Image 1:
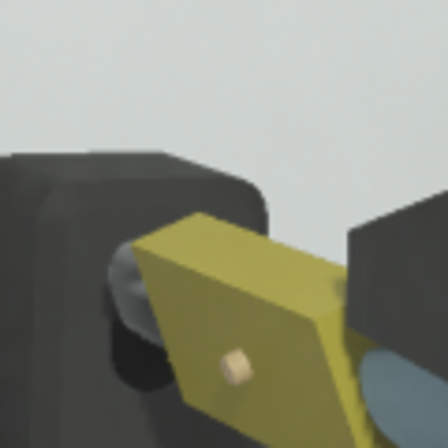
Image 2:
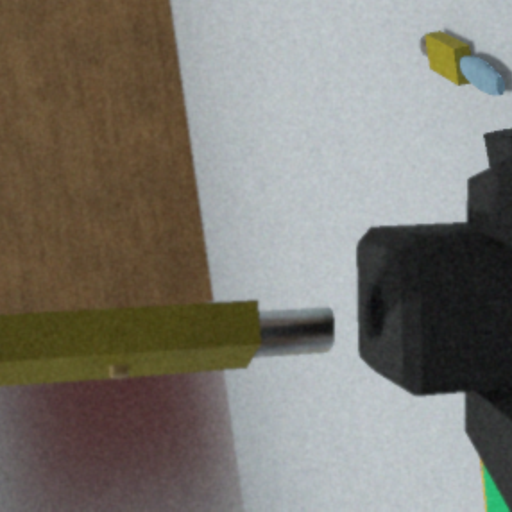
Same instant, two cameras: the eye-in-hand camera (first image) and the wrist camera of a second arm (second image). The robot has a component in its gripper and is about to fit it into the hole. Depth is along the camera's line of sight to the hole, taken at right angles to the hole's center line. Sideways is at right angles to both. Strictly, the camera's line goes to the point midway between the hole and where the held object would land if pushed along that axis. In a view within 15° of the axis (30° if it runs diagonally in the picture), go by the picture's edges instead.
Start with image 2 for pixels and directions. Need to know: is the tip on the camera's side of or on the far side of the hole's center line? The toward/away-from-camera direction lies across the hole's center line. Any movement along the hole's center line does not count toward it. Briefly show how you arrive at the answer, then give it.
Image 2: tip at (329, 329), hole at (375, 310)
Image 1: tip at (144, 285), hole at (153, 337)
Let g be the gap along the axis, d the offset away from image 2's camera, and s the offset downward in image 2
s ≈ 1.7 mm
In image 2 it looks 4.9 mm out along the axis: 0.97 g + 0.23 d = 4.9
In image 1 it looks -2.5 mm across the axis (down is positive): -0.83 d + 0.56 s = -2.5
Solving: g = 4.1 mm, d = 4.2 mm
Final answer: far side

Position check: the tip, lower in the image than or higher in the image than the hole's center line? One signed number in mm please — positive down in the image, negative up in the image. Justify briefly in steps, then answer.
Tip at (329, 329), hole at (375, 310)
Gap along the axis ≈ 4.0 mm
Pushed straight in, it lands at (366, 327)
Its miss has a component of 16.1 px down in the image
Scale that way ≈ 9.66 px/mm
Offset = 16.1 / 9.66 = 1.7 mm
Final answer: +1.7

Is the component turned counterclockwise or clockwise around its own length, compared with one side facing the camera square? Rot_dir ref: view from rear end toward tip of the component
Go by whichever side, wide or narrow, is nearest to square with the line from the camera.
counterclockwise

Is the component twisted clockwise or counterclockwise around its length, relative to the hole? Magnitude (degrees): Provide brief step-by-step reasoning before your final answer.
Across its tip, its midline runs from (327, 309) to (331, 349)
Matched to the hole, that would run from (329, 309) to (329, 350)
So it's rolled about 21° counterclockwise
Final answer: counterclockwise, 21 deg
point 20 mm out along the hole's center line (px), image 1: (273, 397)
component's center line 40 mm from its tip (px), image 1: (423, 411)
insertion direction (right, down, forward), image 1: [-0.42, -0.01, 0.91]
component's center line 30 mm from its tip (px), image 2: (33, 349)
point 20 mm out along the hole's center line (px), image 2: (180, 323)
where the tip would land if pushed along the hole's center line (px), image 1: (122, 275)

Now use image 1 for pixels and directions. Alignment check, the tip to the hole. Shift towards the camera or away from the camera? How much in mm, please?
away, 3.7 mm

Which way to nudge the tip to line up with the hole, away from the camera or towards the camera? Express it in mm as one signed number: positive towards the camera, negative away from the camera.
-3.7
